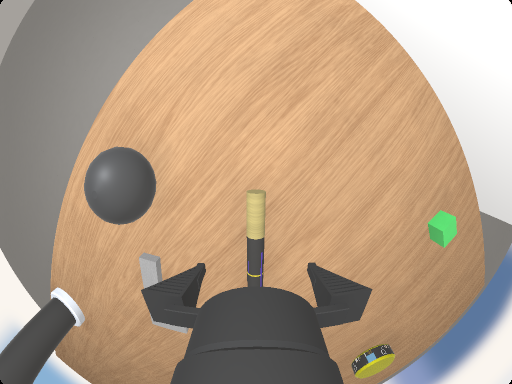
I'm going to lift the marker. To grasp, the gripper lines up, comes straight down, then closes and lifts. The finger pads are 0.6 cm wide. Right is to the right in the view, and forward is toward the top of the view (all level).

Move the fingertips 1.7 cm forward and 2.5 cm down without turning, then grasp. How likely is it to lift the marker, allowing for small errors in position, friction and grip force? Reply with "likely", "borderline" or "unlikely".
likely

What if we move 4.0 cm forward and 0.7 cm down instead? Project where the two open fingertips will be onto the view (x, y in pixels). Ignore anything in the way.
(202, 221) and (310, 221)

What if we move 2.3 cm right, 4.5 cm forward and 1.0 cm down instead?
(230, 214) and (334, 213)

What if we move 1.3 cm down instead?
(208, 259) and (304, 259)

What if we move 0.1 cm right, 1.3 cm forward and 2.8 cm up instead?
(196, 273) and (319, 272)
